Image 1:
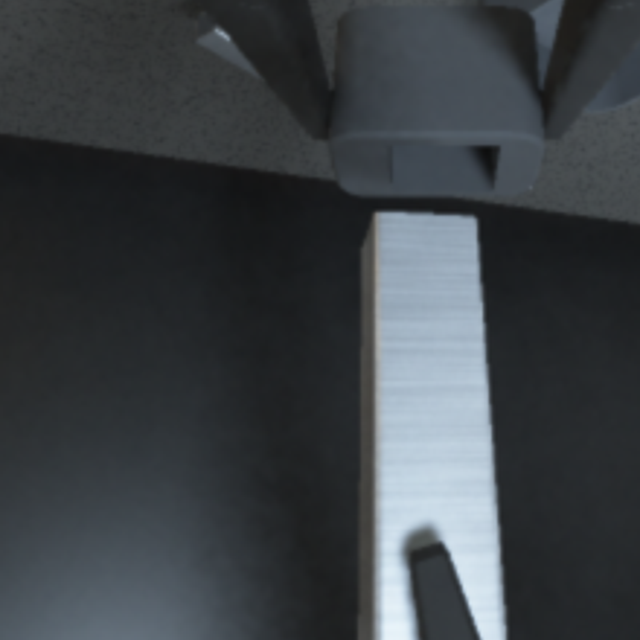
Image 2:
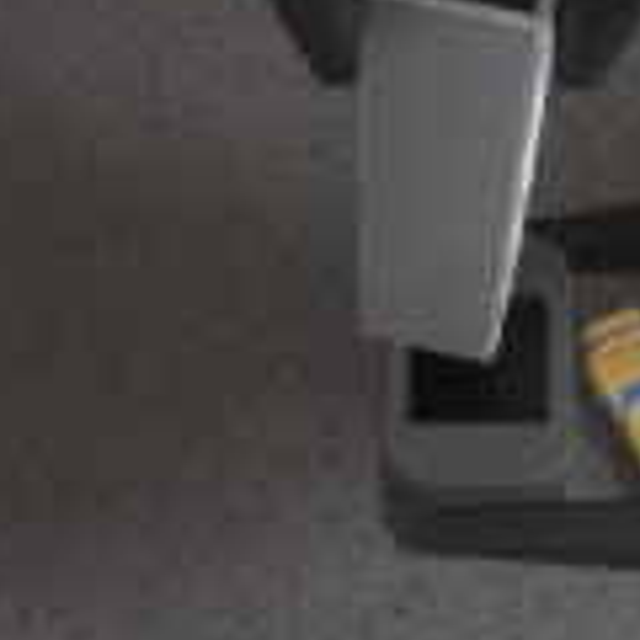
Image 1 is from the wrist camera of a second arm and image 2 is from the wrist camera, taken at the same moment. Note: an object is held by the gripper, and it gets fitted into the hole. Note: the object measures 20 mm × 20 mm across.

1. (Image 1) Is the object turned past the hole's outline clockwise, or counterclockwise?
clockwise

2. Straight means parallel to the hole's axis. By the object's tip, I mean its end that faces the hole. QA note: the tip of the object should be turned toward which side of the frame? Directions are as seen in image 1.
Right

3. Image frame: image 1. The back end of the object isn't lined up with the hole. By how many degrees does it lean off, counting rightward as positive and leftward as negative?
+2°

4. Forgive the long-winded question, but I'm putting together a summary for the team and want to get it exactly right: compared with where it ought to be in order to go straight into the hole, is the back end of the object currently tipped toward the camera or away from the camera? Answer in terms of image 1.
Toward

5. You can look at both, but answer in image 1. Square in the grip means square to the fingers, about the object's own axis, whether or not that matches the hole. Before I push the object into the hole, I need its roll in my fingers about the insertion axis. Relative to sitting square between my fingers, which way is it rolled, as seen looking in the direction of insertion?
Clockwise

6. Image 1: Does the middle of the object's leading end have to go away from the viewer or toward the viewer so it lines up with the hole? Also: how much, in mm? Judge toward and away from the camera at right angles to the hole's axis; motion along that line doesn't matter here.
Toward, 5.9 mm

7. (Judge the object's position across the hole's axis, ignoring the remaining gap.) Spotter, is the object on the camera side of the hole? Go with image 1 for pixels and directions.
No
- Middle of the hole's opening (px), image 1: (442,169)
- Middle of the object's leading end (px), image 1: (417,235)
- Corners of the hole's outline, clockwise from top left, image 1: (386,145), (500,145), (493,191), (391,191)
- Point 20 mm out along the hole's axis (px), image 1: (443,265)
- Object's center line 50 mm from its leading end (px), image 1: (425,512)
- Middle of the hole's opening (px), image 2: (477,356)
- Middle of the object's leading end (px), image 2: (440,287)
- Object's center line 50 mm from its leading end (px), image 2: (457,93)
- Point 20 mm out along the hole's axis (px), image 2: (480,291)
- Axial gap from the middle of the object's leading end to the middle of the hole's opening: 11.7 mm
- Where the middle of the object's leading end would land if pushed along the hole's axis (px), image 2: (440,325)
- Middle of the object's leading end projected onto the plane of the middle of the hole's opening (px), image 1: (418,181)

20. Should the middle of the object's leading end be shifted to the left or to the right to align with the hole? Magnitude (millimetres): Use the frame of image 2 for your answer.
Right, 5.8 mm

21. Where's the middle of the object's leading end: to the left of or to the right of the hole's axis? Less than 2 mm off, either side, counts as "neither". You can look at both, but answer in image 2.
Left
